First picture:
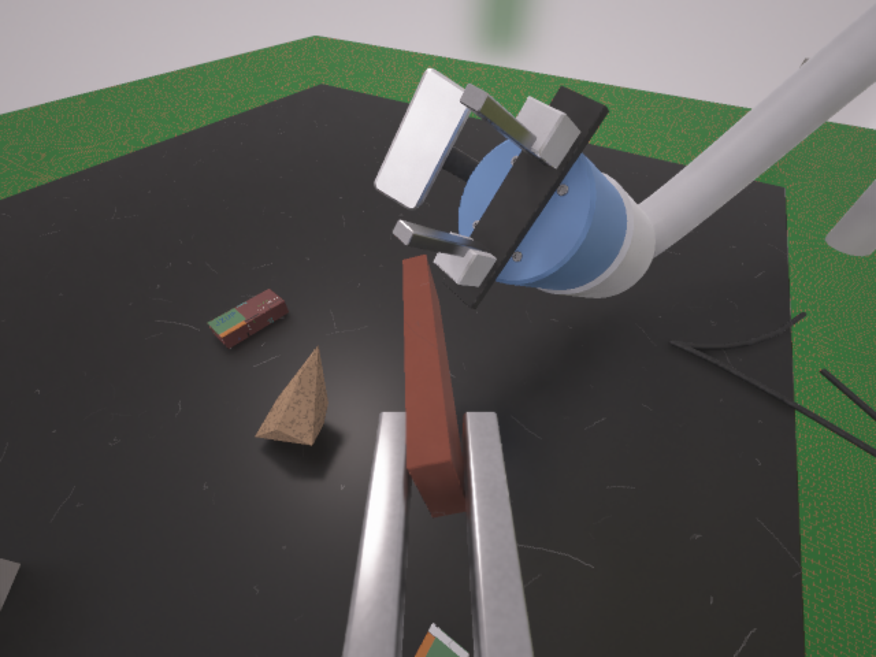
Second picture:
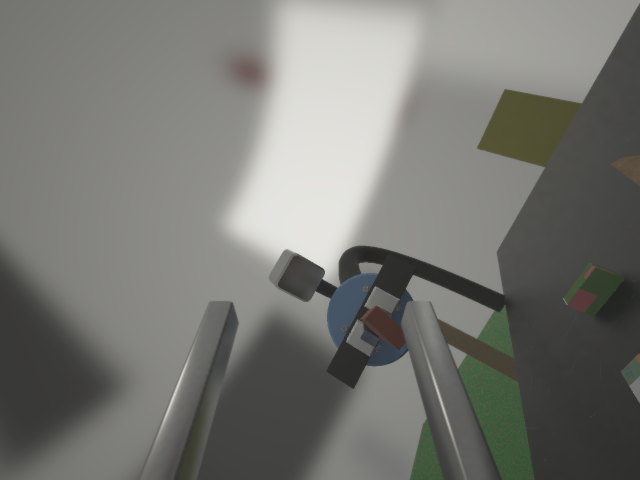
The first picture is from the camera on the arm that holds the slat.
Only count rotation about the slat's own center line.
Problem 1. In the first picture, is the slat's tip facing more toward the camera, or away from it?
away
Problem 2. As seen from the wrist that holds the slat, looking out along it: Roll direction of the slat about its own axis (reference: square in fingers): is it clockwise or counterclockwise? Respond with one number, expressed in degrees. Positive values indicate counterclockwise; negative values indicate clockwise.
+13
